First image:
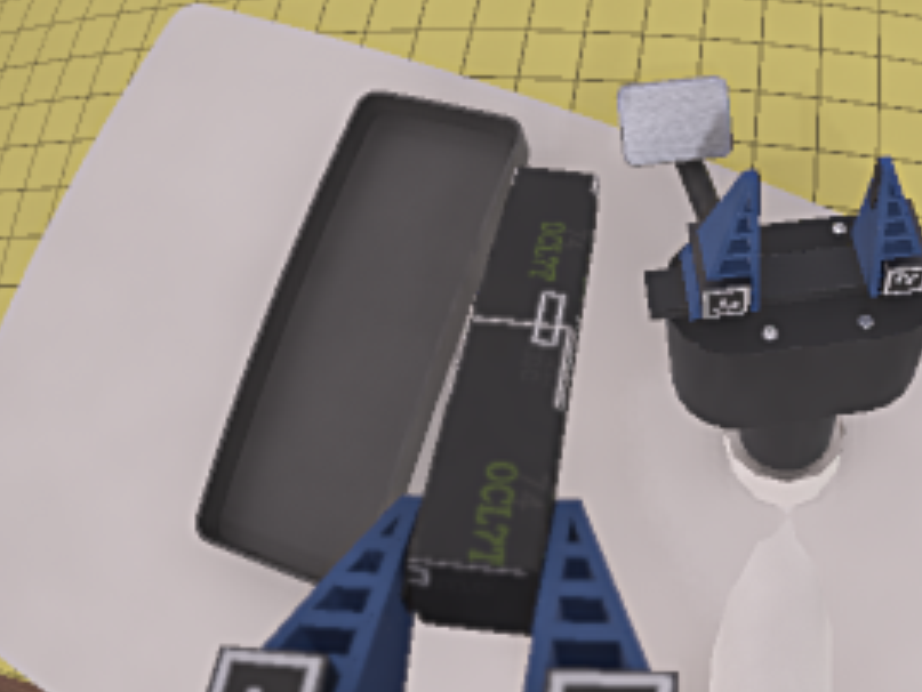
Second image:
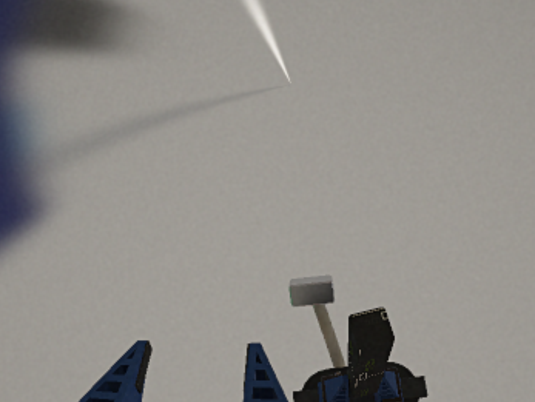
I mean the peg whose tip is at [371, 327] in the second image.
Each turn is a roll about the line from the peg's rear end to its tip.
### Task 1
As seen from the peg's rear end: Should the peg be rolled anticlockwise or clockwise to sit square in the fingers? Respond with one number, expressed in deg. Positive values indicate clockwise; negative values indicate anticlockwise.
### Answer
-8

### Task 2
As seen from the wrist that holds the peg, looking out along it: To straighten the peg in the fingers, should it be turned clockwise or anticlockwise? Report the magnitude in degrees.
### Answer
8 deg anticlockwise

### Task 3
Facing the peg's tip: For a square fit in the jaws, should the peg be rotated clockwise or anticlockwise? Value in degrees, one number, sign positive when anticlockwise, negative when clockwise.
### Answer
-8

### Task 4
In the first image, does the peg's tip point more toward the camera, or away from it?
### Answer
Away

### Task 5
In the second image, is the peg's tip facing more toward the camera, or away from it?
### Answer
Toward
